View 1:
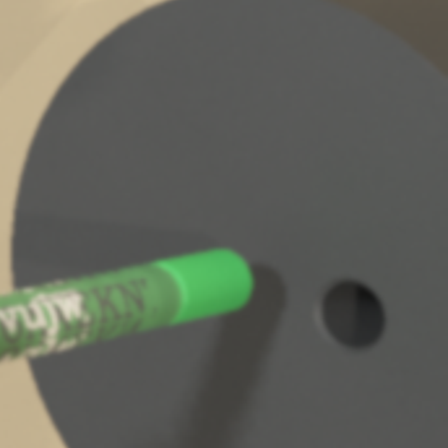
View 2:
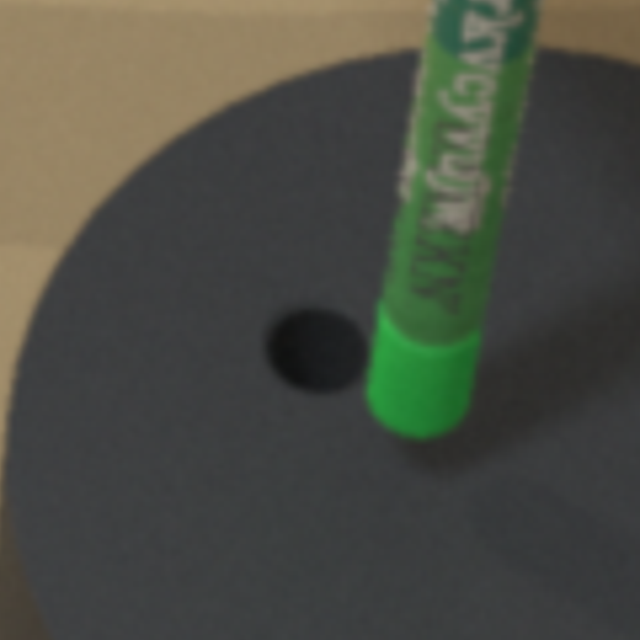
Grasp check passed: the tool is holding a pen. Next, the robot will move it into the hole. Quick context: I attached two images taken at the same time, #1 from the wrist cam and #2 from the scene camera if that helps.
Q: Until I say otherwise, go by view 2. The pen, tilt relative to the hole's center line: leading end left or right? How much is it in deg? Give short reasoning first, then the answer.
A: Leading end at (416, 402)
30 mm back along its center line: (456, 176)
If it were straight, that would be at (464, 187)
The difference has a component of 10.0 px left
At about 13.24 px/mm, that's 10.0 / 13.24 = 0.8 mm
Its back end leans asin(0.8 / 30) = 2° that way, so its leading end points right
So: 2° right
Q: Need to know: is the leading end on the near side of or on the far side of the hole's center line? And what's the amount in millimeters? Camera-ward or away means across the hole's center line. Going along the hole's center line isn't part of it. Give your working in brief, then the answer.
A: View 2: leading end at (416, 402), hole at (319, 346)
View 1: leading end at (229, 278), hole at (348, 315)
Let g be the gap along the axis, d the offset away from view 2's camera, and s the offset to the right in view 2
s ≈ 8.7 mm
In view 2 it looks -2.9 mm out along the axis: 0.56 g + 0.83 d - 0.01 s = -2.9
In view 1 it looks -7.8 mm across the axis (down is positive): 1.0 d + 0.06 s = -7.8
Solving: g = 7.3 mm, d = -8.3 mm
So: 8.3 mm to the near side
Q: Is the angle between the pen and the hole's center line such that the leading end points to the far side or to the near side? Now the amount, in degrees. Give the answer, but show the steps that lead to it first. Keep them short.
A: If it were straight, the pen would be seen about 34° from end-on
It's seen about 35° from end-on
Its back end leans 35 - 34 = 1° to the far side, so its leading end points to the near side
So: 1° to the near side
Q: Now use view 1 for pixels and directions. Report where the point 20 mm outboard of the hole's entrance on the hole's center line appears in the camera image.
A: (229, 340)
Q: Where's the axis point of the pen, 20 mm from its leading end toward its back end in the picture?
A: (114, 303)
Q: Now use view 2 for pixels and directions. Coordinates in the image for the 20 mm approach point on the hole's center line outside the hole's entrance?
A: (346, 207)
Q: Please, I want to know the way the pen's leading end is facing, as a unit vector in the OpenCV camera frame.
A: [-0.01, 0.54, 0.84]
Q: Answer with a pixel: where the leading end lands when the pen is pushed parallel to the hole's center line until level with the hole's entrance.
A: (406, 450)
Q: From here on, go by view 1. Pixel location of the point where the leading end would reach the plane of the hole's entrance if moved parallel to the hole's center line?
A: (270, 271)
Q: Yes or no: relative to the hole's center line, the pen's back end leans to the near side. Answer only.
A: Yes
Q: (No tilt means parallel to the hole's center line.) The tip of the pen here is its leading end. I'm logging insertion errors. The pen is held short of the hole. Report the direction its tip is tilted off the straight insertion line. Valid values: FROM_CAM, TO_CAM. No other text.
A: FROM_CAM
